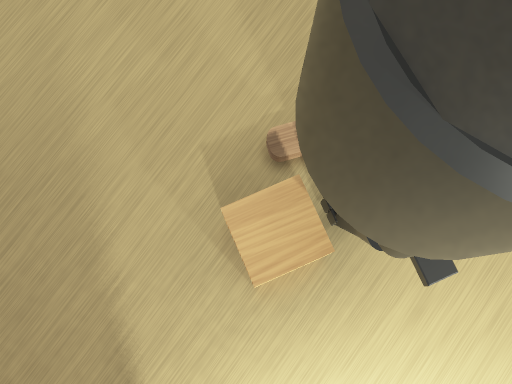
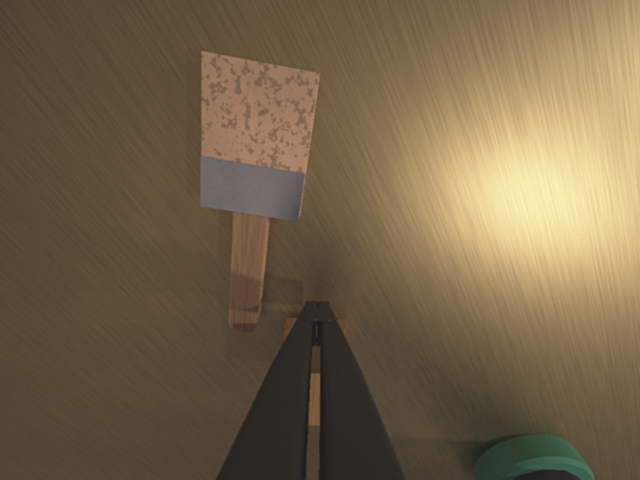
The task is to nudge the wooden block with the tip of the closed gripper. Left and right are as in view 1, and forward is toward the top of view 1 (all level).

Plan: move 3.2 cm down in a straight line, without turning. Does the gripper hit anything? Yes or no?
Yes
